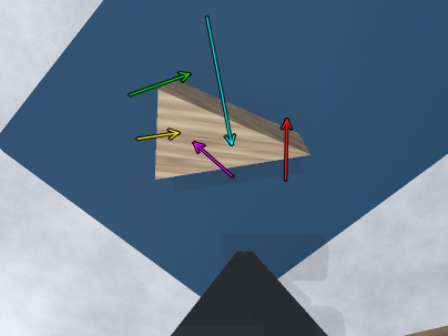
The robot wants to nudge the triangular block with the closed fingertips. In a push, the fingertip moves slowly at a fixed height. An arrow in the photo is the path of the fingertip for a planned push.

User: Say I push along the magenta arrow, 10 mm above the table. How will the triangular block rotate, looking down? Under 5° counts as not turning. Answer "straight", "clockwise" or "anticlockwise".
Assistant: clockwise
